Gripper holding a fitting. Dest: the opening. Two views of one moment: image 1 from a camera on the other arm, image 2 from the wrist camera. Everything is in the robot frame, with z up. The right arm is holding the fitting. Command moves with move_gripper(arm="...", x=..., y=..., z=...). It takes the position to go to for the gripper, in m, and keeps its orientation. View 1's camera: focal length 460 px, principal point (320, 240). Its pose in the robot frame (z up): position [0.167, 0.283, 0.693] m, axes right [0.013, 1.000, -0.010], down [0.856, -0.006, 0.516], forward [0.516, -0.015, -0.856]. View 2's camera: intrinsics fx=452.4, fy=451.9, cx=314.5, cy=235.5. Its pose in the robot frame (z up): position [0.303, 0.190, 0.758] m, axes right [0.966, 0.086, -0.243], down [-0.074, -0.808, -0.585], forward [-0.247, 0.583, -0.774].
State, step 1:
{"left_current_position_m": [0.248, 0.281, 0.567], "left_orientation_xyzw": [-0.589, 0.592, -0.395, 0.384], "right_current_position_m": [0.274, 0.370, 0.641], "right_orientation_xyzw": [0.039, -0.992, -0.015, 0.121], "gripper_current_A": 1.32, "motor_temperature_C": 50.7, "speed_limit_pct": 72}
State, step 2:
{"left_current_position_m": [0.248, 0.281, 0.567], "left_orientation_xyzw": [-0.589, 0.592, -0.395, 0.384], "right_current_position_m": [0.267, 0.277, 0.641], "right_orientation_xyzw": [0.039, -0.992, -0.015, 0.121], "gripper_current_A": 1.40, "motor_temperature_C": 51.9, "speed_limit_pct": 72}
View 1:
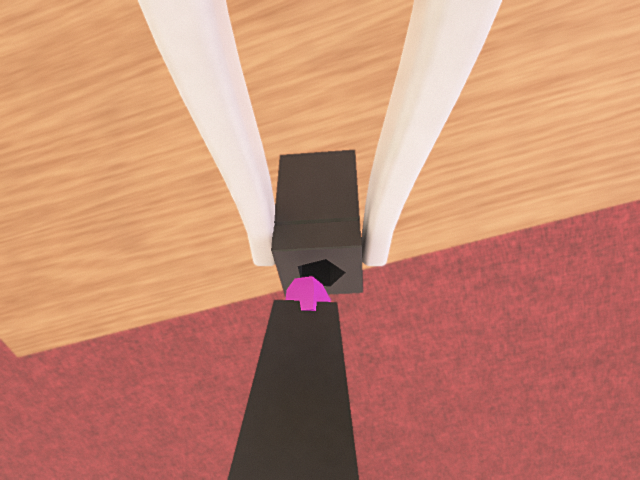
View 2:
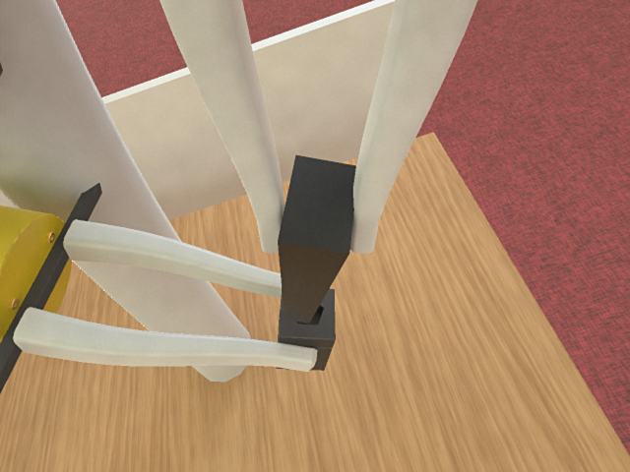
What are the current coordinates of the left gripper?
[0.248, 0.281, 0.567]
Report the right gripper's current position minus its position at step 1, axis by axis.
[-0.007, -0.093, 0.000]
